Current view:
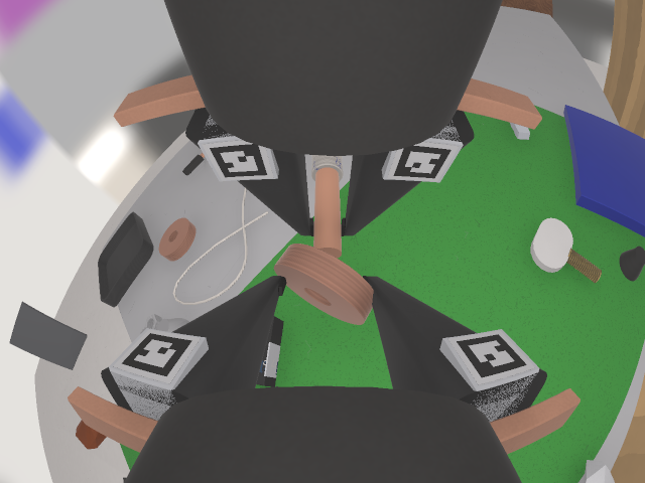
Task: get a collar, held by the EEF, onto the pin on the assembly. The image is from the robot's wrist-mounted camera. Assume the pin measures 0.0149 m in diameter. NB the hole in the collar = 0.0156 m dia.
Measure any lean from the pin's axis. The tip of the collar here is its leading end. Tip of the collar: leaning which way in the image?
Right
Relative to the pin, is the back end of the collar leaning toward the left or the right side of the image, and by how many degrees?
Toward the left side, 31 degrees
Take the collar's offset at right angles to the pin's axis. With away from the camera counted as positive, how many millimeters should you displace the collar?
2 mm
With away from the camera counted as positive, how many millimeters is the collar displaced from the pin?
-2 mm
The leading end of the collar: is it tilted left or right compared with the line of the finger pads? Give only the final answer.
right
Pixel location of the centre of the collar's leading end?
(330, 276)
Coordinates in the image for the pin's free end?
(327, 254)
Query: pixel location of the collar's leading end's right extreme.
(375, 301)
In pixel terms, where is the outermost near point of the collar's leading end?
(330, 254)
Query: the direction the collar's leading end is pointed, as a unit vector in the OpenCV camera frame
[0.52, -0.75, 0.40]
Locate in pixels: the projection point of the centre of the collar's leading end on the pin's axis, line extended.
(327, 278)
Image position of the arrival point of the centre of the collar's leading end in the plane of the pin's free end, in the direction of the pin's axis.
(330, 252)
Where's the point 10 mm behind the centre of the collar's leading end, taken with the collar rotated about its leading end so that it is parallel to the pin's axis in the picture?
(330, 296)
